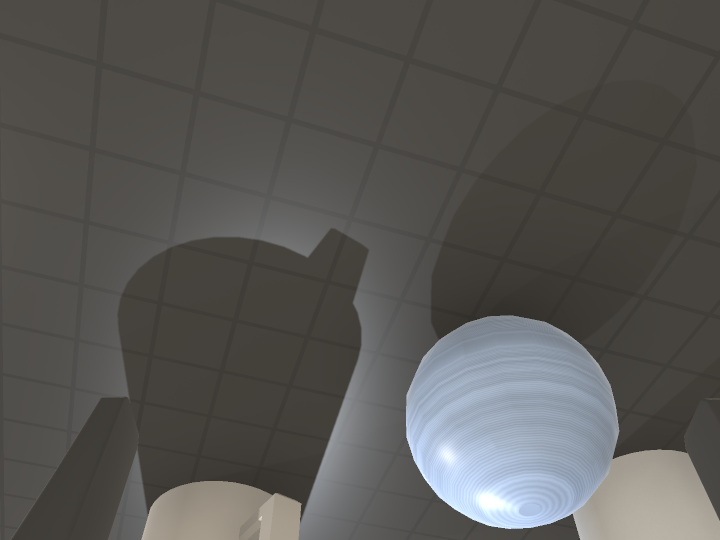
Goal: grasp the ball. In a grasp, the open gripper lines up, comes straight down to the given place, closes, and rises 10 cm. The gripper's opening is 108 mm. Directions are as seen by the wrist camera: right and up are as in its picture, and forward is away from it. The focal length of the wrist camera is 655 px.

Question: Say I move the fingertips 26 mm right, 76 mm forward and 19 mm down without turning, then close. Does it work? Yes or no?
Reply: Yes
